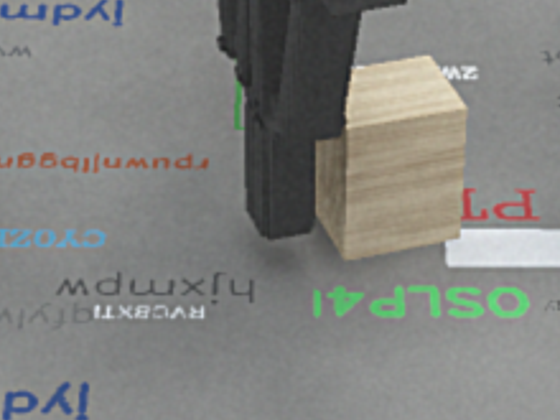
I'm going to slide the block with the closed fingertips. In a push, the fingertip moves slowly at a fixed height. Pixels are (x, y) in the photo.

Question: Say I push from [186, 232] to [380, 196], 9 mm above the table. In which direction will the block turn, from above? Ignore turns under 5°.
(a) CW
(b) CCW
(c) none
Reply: c
